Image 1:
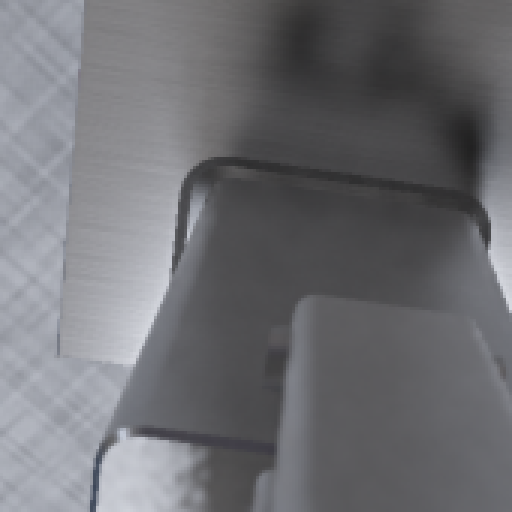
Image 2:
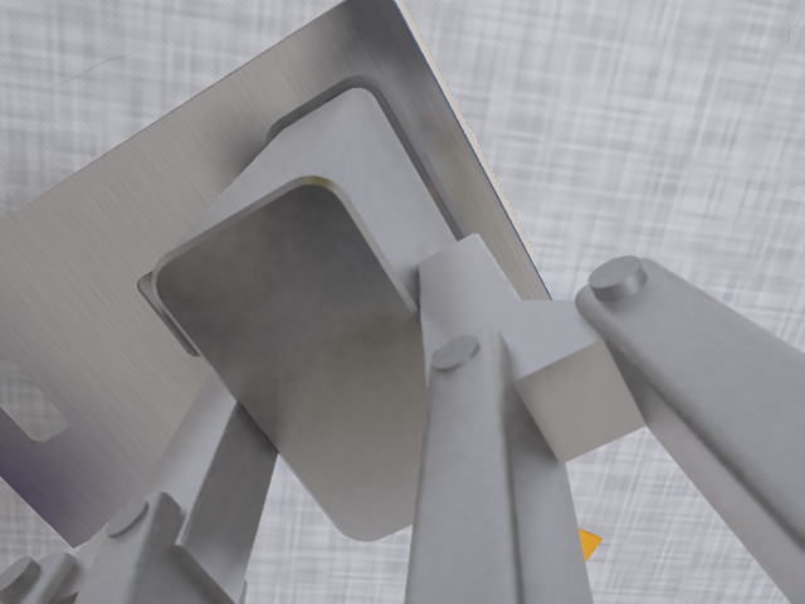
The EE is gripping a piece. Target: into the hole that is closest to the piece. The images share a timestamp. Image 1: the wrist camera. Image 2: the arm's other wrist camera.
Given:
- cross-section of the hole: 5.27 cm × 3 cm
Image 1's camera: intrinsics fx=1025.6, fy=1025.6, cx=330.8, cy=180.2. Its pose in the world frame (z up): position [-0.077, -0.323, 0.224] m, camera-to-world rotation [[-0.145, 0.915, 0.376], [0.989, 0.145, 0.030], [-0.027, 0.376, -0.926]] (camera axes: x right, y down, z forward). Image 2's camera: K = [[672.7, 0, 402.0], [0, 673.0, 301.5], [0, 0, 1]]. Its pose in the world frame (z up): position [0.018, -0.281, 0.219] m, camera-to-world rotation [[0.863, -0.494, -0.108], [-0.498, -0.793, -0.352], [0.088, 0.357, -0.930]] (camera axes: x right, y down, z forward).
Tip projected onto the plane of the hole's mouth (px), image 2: (370, 199)
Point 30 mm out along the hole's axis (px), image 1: (325, 331)
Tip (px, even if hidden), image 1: (336, 261)
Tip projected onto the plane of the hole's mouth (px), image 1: (336, 260)

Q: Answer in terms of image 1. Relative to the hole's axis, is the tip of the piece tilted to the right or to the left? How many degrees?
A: 0°

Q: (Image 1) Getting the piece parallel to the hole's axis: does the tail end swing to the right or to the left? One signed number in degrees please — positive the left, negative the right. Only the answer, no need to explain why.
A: 0
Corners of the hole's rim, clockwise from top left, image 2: (262, 139), (371, 73), (478, 262), (376, 315)
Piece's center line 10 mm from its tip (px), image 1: (335, 282)
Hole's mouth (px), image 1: (328, 260)
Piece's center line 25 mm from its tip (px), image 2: (365, 231)
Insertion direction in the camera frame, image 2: [0.00, -0.40, 0.92]
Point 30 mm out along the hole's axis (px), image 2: (369, 243)
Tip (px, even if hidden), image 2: (370, 199)

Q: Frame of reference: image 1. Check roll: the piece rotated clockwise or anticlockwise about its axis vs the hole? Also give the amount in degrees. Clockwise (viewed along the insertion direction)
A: 0°
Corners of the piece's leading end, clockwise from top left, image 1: (214, 177), (477, 215), (452, 341), (198, 305)
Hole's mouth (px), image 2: (374, 203)

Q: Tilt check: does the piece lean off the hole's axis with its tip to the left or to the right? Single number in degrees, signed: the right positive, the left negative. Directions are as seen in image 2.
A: 0

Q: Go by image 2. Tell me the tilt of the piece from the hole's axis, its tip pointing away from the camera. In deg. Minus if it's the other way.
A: 0
